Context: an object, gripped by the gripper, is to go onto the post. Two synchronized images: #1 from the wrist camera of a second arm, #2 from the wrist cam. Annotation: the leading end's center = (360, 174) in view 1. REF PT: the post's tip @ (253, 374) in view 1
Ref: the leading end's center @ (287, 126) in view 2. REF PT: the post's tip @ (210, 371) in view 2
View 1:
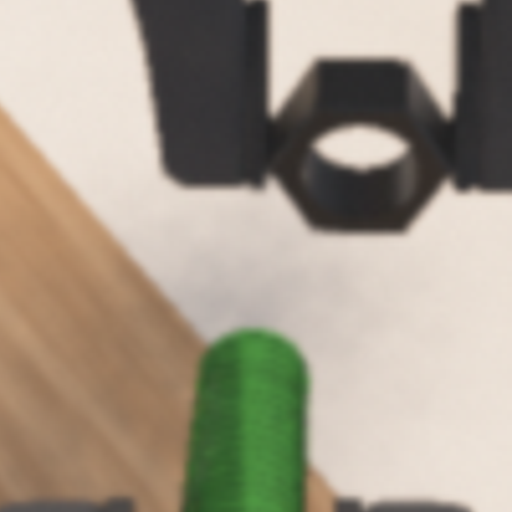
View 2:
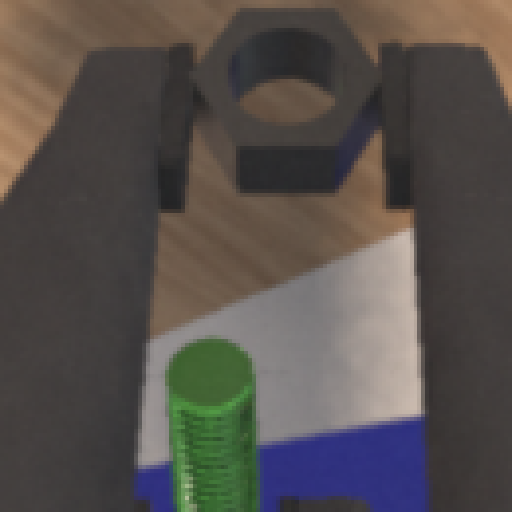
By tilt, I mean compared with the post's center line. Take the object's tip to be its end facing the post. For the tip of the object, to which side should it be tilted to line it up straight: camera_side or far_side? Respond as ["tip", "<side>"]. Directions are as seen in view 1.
["tip", "camera_side"]
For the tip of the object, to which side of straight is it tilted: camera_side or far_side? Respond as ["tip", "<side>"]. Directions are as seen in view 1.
["tip", "far_side"]
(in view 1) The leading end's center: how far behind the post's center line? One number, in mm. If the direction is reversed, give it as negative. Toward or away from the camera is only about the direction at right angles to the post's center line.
-0.3
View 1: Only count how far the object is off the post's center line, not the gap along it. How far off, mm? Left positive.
-7.1 mm
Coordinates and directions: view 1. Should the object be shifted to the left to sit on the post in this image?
Yes
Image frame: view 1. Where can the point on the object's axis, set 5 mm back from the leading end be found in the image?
(361, 135)
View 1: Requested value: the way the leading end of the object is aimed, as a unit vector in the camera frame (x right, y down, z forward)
[-0.04, 0.59, -0.80]
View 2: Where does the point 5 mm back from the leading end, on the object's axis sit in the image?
(286, 88)
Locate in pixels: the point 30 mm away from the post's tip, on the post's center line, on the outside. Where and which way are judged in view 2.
(196, 118)
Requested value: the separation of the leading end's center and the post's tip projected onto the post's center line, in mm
29.2
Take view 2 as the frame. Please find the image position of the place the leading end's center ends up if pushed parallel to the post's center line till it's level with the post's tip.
(291, 372)
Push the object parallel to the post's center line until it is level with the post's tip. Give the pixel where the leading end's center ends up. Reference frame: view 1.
(358, 375)
